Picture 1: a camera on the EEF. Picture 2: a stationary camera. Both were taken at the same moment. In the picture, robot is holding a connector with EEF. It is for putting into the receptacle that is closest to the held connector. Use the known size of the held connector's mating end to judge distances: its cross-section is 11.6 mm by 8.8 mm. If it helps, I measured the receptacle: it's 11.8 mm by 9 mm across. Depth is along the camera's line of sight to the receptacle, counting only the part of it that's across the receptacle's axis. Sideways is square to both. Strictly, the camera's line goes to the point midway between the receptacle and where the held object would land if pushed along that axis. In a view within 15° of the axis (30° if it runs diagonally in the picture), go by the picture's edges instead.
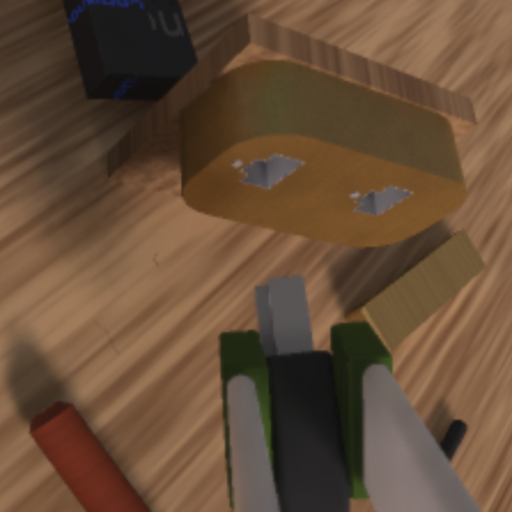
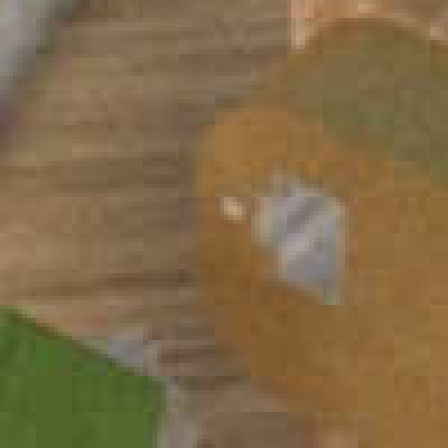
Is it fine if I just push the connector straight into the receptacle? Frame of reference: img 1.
No. Roll the connector 33.4° clockwise, as seen from its rear end. Then push it straight in.
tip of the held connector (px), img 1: [283, 287]
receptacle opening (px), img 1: [271, 171]
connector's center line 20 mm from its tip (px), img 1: [296, 390]
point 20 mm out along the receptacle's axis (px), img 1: [281, 263]
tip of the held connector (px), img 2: [149, 385]
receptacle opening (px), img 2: [308, 240]
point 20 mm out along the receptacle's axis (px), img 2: [181, 356]
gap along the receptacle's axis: 25 mm
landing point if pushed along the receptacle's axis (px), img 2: [307, 240]
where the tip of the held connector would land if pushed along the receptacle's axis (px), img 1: [271, 171]
